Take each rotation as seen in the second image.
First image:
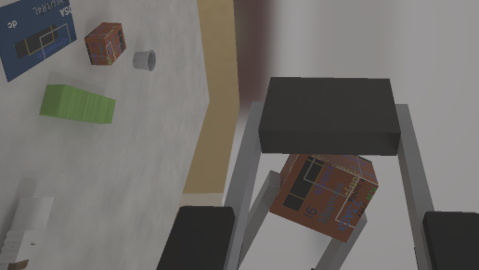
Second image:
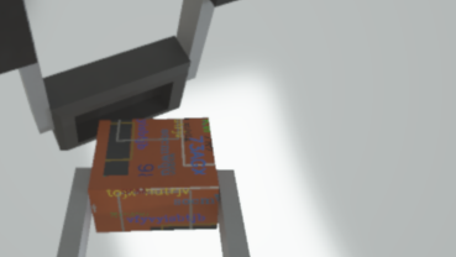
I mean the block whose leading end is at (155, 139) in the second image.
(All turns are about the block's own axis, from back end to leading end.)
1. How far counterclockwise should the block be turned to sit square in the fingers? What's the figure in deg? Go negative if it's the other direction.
-3
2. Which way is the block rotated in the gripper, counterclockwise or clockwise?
Counterclockwise
